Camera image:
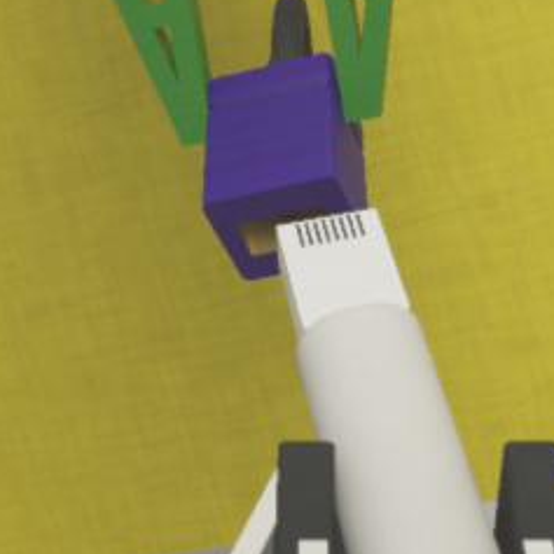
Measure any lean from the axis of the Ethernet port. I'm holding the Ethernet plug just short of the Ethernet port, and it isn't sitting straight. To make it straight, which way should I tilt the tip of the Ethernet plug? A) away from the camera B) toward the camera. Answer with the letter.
B
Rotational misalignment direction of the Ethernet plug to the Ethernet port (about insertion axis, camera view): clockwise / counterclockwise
clockwise
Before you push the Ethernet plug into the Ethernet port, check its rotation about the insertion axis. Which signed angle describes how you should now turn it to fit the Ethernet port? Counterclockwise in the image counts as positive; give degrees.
+17°
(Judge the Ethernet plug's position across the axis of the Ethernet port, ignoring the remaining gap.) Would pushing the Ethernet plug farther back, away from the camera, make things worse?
No
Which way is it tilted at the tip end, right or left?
left
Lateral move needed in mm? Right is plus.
-4.7 mm
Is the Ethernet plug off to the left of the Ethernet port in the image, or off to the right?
It's off to the right.
